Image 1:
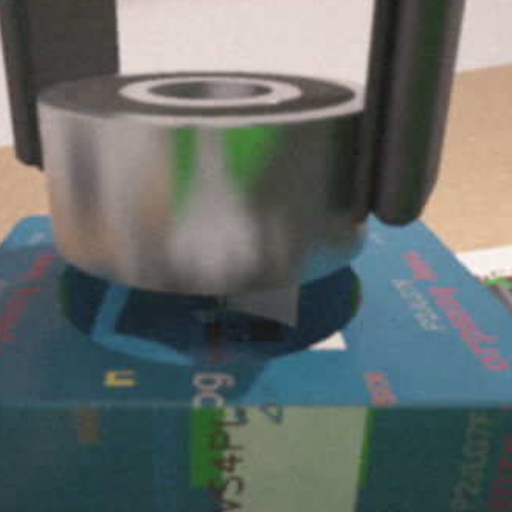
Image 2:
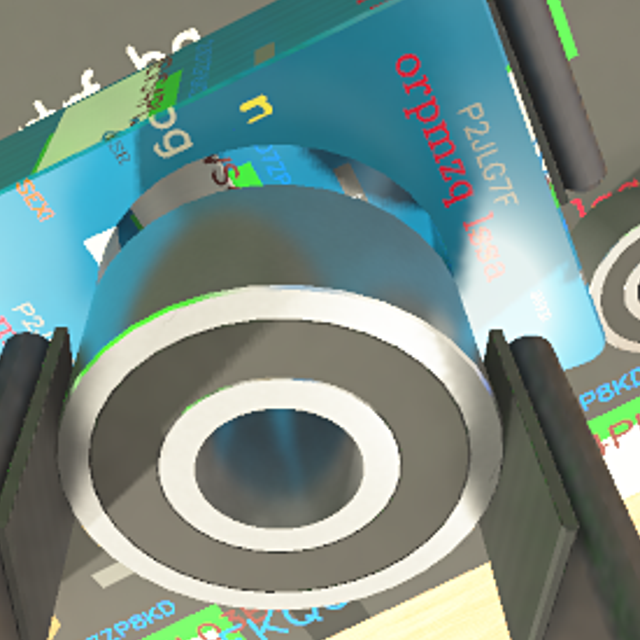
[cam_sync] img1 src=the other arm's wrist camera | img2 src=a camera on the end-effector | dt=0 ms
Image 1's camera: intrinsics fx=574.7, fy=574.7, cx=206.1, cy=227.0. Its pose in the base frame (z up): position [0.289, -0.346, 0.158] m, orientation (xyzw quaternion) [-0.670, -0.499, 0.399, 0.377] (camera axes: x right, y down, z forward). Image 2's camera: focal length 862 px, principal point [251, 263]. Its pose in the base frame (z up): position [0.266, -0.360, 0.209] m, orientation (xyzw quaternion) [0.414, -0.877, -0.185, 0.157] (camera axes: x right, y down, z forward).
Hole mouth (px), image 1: [209, 276]
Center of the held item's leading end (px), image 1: [209, 220]
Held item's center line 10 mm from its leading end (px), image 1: [209, 152]
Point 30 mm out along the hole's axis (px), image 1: [209, 68]
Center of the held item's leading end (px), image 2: [275, 353]
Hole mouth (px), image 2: [274, 307]
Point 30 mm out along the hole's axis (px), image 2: [279, 493]
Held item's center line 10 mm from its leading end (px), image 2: [277, 412]
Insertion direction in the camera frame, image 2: [0.01, -0.54, 0.84]
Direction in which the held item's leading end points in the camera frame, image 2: [0.01, -0.54, 0.84]
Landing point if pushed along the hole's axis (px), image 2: [274, 307]
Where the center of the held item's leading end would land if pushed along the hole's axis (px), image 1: [209, 276]
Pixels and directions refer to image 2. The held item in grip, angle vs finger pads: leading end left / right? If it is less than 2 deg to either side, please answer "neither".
neither
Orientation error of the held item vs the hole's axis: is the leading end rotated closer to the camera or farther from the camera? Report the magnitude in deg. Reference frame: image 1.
0 deg
